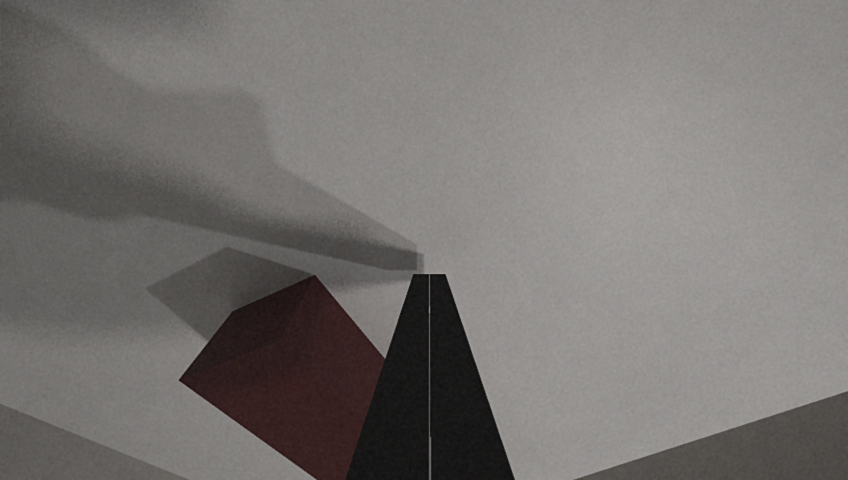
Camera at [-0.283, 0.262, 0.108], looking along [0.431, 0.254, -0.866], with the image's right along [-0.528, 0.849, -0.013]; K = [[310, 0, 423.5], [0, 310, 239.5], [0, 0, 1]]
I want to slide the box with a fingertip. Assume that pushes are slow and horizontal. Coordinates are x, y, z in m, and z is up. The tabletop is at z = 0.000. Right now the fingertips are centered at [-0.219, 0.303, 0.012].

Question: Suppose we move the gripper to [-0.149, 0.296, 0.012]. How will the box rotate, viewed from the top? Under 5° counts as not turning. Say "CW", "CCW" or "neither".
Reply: neither

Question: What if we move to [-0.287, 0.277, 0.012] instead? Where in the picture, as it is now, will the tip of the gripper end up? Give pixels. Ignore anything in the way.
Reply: [483, 79]
